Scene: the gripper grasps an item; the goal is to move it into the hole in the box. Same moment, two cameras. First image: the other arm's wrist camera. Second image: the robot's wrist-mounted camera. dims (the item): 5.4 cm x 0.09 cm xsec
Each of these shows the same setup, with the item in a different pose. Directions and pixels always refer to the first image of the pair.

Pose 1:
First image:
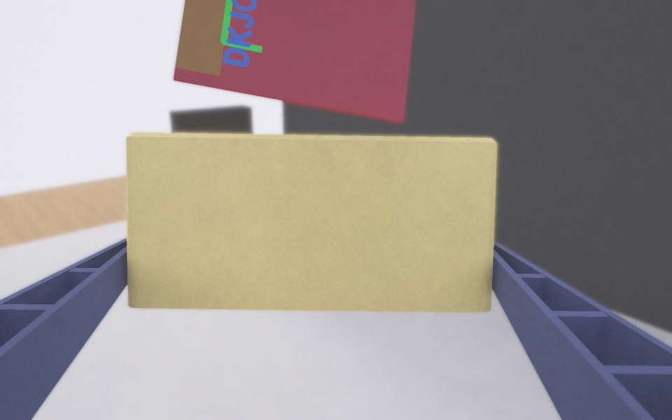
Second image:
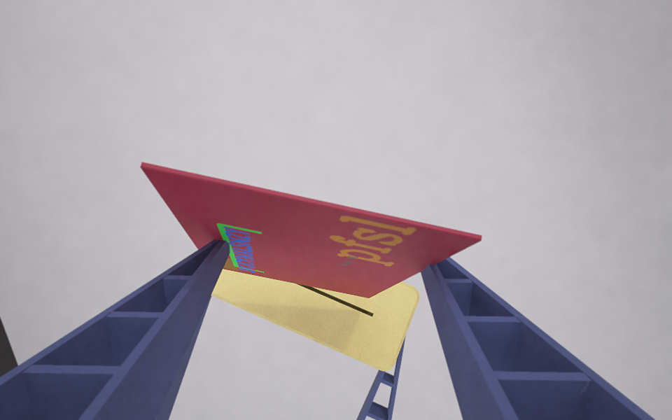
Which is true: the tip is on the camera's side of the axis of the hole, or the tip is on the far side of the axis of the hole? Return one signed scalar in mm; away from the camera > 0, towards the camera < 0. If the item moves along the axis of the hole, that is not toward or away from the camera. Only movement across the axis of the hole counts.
0
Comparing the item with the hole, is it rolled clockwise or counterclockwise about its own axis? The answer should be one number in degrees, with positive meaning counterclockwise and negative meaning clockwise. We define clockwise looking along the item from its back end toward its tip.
12
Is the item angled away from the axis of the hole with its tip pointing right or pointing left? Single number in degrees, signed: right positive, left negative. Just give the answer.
-6
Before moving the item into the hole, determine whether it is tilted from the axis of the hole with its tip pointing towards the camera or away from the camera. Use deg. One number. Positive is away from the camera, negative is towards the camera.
-8
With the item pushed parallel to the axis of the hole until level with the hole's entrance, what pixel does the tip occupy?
(294, 141)

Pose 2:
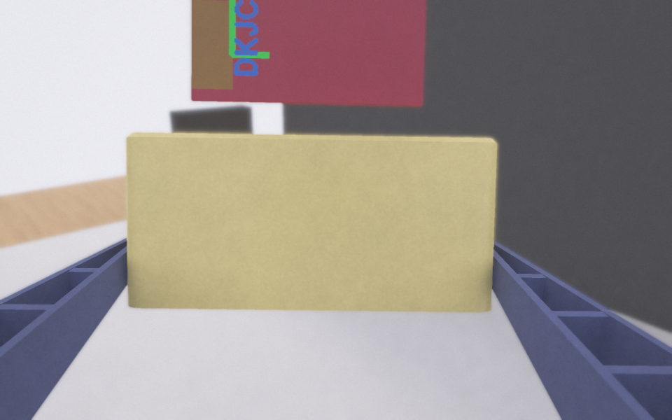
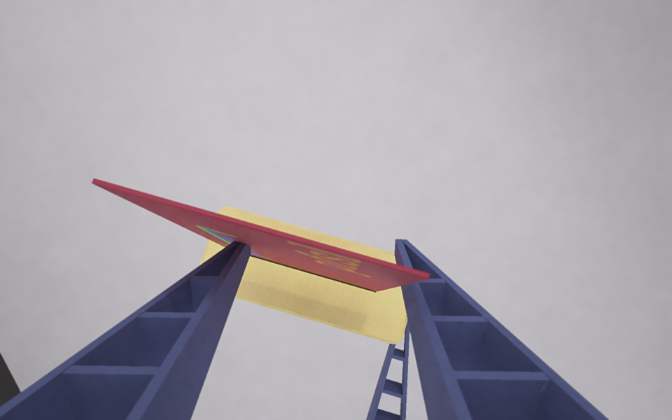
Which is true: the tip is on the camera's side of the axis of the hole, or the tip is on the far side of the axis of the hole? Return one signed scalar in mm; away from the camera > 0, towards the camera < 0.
0
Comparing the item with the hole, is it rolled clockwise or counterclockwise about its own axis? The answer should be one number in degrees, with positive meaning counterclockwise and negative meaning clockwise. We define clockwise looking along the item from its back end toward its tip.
0
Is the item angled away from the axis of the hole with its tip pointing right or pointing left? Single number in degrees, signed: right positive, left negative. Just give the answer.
0
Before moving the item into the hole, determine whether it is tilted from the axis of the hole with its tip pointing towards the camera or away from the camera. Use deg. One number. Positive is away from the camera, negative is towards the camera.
0
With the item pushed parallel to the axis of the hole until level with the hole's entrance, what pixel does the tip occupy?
(306, 141)

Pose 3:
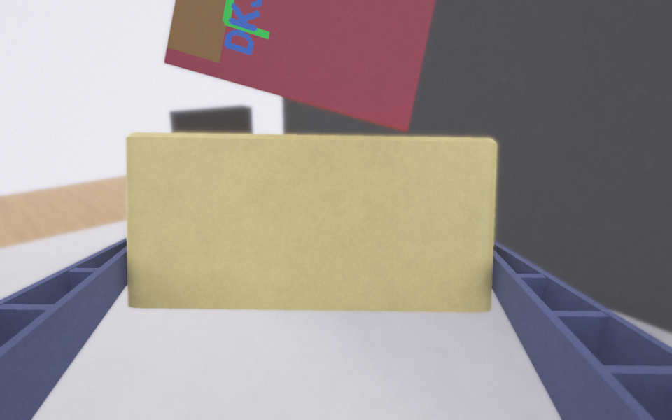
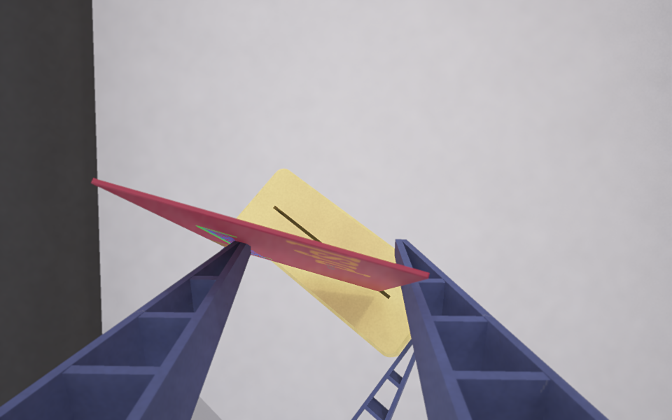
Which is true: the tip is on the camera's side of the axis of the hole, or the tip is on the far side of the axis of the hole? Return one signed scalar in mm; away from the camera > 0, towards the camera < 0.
-11
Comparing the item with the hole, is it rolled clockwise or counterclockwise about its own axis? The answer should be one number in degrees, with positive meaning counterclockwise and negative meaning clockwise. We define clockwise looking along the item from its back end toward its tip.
23
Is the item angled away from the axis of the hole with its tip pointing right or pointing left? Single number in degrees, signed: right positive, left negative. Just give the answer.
-11
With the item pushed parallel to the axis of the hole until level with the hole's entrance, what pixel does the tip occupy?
(298, 136)

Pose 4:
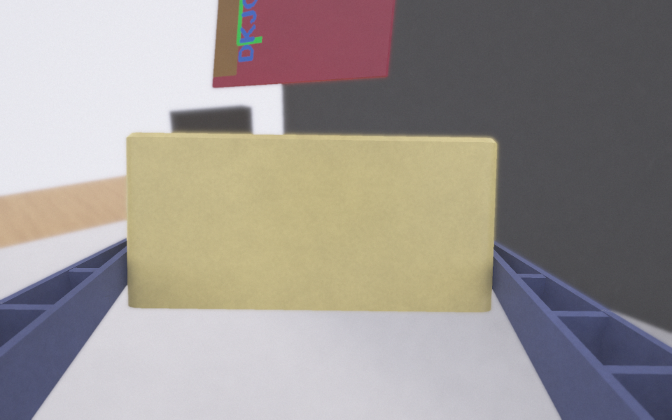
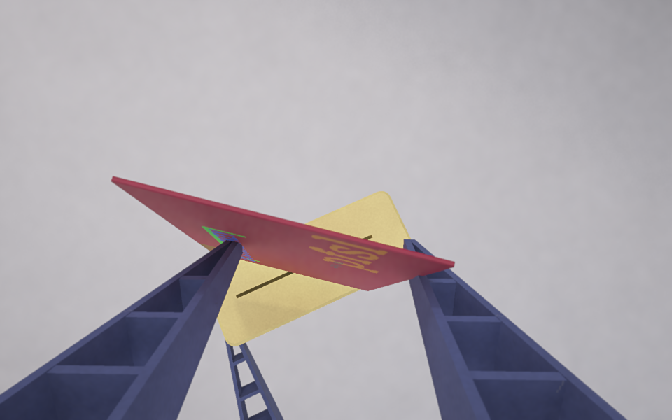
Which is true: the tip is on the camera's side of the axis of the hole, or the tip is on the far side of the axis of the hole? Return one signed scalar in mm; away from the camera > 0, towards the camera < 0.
0
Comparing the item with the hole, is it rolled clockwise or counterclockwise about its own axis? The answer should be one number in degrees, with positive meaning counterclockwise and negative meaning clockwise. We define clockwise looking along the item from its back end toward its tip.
-38
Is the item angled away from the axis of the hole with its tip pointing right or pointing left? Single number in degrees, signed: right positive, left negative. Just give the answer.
-4
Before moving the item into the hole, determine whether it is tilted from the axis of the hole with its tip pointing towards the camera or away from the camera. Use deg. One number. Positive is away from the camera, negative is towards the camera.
1
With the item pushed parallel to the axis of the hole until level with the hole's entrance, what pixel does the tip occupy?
(285, 140)

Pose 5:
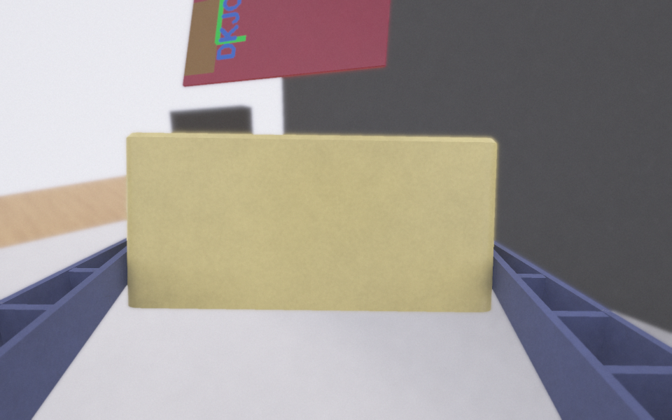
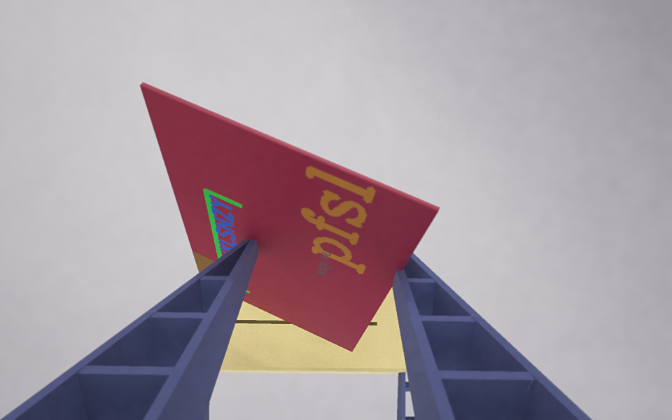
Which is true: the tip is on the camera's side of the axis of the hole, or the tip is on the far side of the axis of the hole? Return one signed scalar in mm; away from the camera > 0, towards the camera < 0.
1
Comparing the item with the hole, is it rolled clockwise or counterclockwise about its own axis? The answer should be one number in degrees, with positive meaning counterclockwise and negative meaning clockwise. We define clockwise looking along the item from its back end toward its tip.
-24
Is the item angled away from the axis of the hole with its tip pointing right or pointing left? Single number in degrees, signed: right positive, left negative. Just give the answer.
-5
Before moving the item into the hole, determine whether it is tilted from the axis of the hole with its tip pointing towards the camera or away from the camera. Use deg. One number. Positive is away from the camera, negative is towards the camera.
-10
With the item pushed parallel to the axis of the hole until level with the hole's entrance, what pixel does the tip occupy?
(273, 141)
